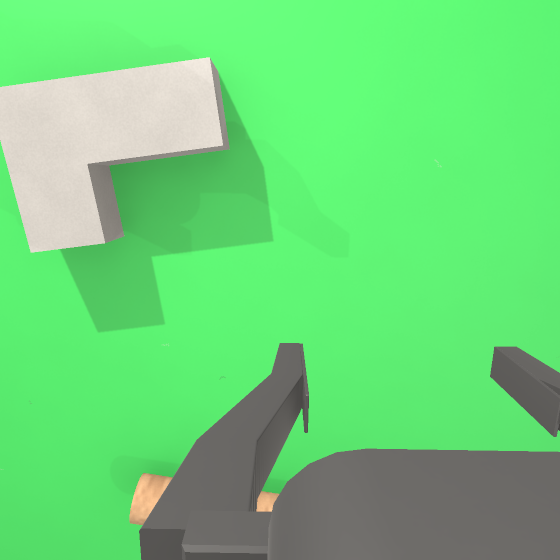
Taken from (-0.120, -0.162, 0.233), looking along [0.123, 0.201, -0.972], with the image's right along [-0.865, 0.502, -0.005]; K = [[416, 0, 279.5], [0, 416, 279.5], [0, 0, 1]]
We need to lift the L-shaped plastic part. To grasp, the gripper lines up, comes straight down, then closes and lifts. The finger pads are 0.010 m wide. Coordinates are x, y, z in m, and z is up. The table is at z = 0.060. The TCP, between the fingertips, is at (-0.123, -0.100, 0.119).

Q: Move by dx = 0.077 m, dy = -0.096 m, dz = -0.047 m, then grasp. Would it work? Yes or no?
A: Yes

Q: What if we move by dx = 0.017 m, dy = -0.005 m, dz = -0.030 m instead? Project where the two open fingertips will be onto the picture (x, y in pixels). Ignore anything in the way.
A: (250, 334) and (403, 336)

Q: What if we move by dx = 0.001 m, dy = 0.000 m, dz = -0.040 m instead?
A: (295, 316) and (439, 319)

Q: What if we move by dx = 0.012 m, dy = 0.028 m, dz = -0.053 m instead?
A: (303, 371) and (432, 373)

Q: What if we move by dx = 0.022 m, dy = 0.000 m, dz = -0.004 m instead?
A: (240, 386) and (421, 389)

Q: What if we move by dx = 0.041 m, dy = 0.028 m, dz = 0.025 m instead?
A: (222, 554) and (435, 557)

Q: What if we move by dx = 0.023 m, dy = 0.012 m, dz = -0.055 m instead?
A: (263, 353) and (392, 355)
